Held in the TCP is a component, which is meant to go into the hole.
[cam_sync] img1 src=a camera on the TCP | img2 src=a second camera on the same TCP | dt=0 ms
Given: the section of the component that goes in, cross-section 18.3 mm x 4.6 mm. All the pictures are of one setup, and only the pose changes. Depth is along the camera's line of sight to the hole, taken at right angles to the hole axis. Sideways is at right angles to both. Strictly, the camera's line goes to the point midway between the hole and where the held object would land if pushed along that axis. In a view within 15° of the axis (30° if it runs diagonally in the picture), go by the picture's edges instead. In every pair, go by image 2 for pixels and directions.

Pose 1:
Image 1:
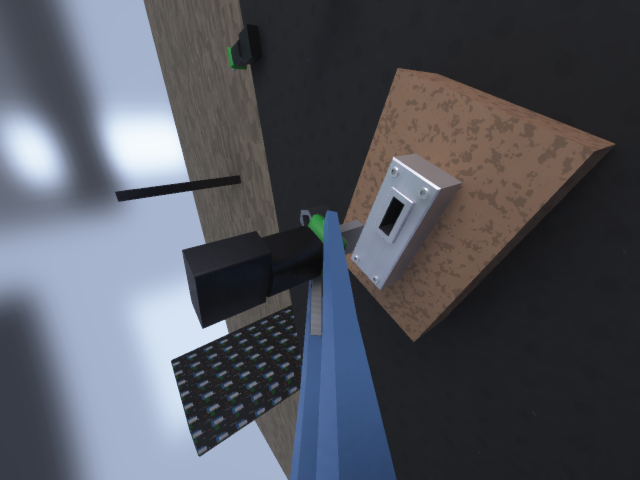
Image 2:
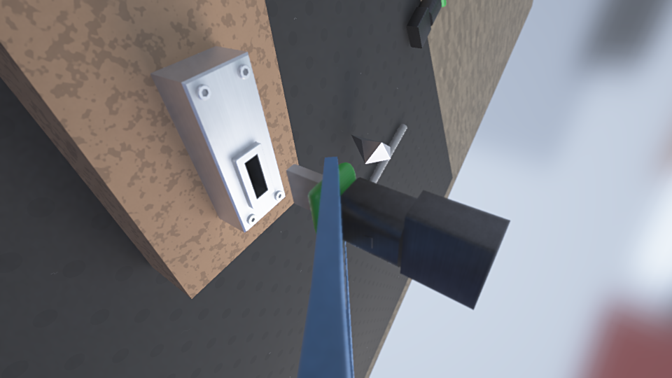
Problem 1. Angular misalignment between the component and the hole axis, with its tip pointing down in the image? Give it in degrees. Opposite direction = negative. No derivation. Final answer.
0

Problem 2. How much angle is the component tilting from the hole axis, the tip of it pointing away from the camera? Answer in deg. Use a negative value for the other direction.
0

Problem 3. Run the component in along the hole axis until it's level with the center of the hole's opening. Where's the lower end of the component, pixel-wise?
(253, 167)

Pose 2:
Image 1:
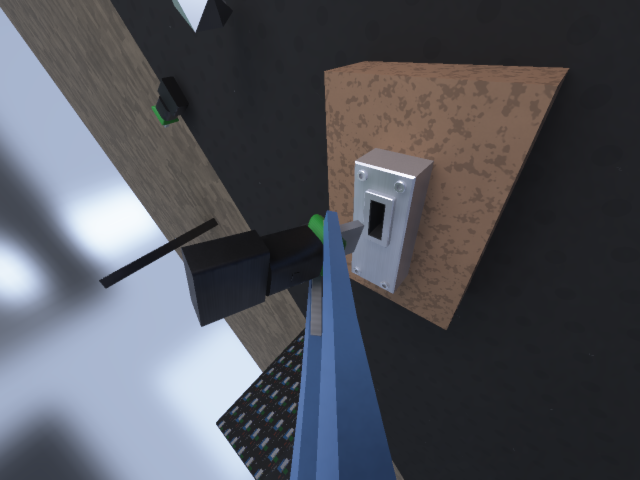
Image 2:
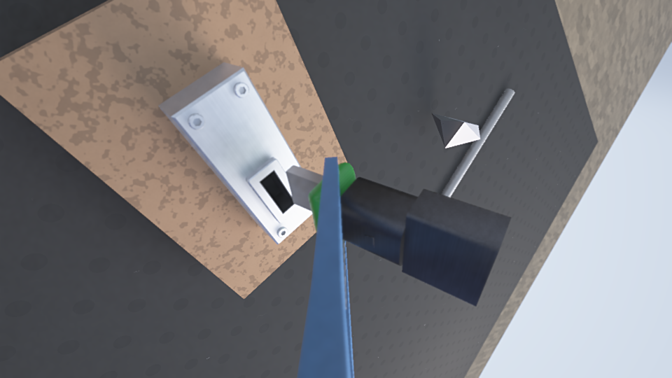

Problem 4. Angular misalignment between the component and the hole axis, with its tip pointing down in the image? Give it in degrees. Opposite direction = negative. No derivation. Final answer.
11

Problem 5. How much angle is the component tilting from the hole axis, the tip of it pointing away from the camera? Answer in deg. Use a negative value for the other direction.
-15

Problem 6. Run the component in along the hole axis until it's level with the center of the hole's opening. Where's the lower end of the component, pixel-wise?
(281, 176)

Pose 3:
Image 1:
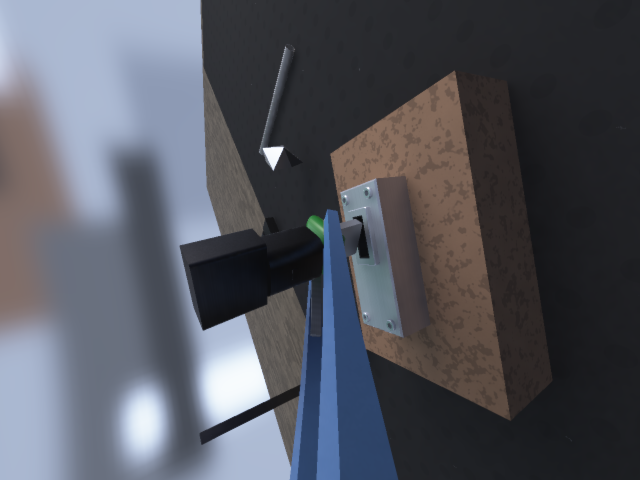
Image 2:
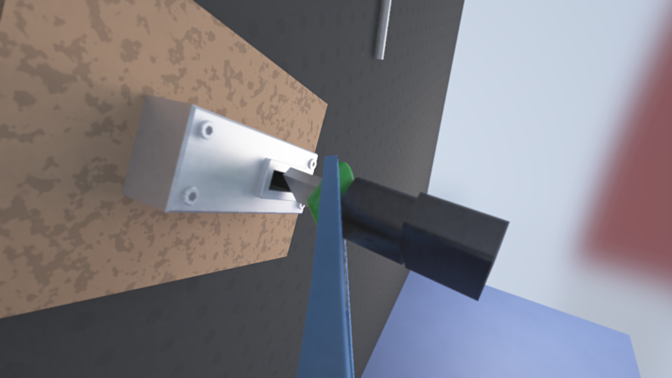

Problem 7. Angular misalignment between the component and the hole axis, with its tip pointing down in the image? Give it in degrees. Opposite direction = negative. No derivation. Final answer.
-4

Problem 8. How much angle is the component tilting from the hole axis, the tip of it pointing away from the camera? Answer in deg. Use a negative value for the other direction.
4

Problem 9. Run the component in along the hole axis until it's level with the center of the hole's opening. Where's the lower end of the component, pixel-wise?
(287, 182)

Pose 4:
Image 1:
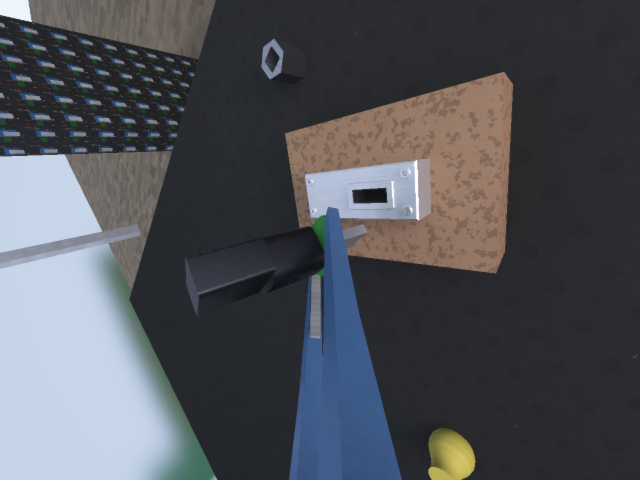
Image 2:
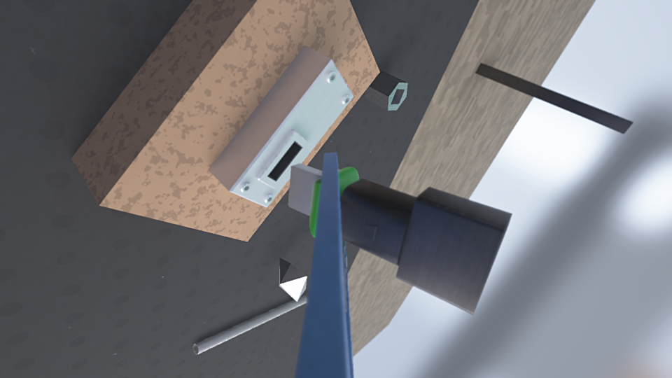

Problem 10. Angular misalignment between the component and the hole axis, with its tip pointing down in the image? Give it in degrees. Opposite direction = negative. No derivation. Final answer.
15

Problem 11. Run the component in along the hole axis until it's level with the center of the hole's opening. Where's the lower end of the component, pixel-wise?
(259, 156)
